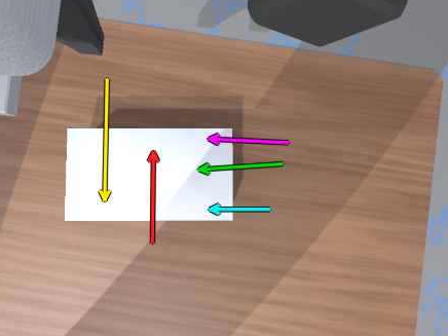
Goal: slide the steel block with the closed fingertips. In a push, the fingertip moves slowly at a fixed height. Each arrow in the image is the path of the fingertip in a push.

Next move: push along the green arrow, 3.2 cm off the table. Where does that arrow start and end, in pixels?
From [282, 163] to [199, 169]

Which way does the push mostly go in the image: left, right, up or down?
left

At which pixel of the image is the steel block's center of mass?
[154, 174]

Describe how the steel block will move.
It slides along with almost no turn.
